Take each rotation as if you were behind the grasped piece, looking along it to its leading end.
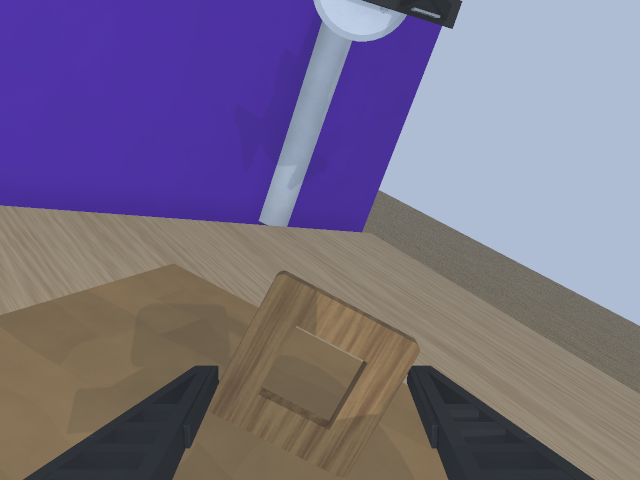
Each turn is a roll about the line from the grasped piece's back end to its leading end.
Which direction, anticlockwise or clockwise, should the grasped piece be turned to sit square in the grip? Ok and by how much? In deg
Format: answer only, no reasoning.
Anticlockwise, 28 deg
